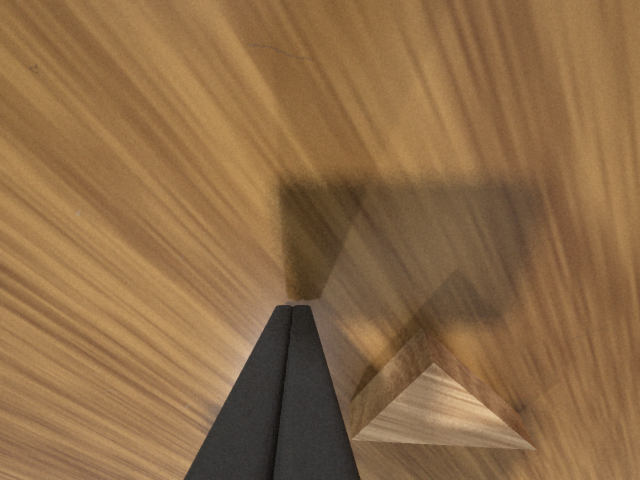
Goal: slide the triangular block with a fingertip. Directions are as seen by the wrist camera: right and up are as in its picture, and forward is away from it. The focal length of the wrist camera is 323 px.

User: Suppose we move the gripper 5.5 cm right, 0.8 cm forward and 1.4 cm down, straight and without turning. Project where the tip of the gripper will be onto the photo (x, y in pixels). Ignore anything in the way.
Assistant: (477, 362)

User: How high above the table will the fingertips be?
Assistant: 0.6 cm

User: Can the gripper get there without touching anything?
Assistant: No.

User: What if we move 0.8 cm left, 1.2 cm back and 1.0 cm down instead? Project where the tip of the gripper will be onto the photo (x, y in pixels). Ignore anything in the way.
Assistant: (257, 376)
